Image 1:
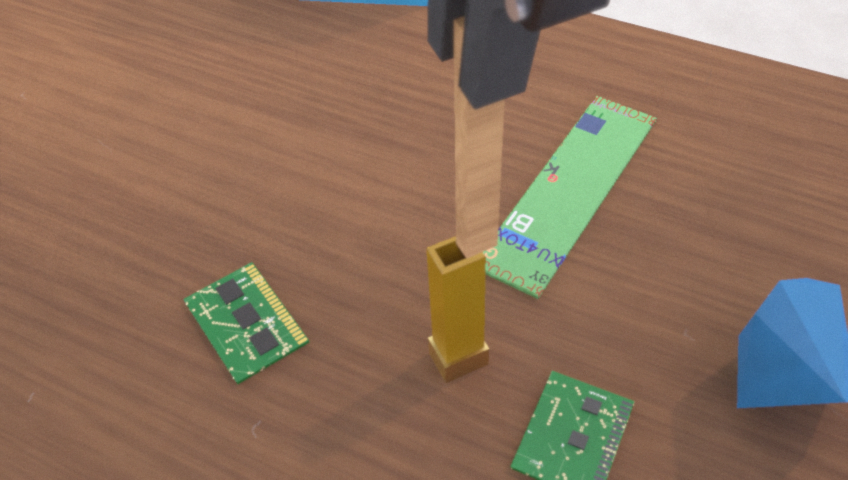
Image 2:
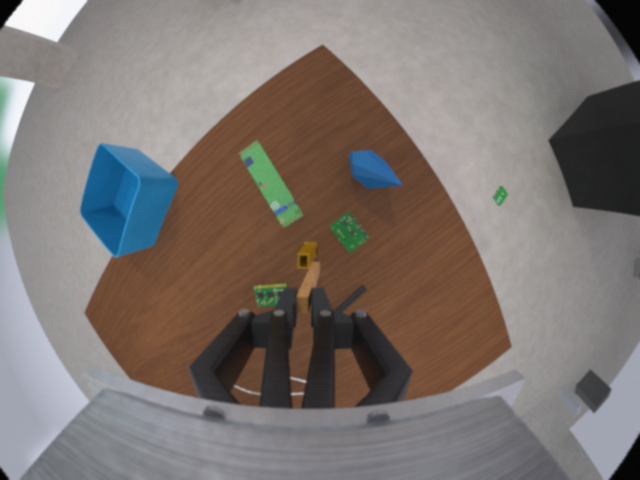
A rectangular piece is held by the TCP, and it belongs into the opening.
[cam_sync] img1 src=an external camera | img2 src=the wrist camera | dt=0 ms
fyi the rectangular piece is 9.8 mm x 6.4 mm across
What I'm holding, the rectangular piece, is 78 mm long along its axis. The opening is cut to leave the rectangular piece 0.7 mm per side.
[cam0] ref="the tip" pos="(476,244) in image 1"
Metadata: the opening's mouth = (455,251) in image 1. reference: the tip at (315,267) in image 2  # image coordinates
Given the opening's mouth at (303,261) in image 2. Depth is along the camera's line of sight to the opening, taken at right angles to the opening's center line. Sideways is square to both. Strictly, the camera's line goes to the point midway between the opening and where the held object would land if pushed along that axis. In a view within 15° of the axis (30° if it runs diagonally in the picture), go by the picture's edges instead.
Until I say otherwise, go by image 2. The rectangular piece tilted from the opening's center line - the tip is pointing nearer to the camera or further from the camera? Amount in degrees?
1° further
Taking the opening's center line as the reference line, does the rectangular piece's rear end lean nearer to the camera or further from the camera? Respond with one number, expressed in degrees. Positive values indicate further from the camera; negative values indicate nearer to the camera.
-1
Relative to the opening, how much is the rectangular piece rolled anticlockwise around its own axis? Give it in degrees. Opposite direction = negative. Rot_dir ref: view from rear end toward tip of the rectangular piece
1
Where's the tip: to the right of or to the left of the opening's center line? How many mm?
12 mm right
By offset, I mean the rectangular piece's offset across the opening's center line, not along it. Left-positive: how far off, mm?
-12 mm
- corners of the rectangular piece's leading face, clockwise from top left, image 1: (456,242), (486,230), (497,245), (466,258)
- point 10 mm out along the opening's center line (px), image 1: (455,231)
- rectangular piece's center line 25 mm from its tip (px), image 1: (477,185)
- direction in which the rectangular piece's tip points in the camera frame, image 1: [0.03, 0.62, 0.78]
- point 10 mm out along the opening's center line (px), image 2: (301,264)
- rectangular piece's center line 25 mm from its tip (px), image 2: (312,276)
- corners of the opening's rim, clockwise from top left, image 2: (299,255), (307,255), (307,267), (299,266)
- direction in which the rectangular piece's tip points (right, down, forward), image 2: [0.12, -0.19, 0.97]
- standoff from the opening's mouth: 19 mm
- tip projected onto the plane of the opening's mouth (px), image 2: (317,261)
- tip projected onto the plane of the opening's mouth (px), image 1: (476,283)
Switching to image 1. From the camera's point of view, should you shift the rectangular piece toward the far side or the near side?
The far side
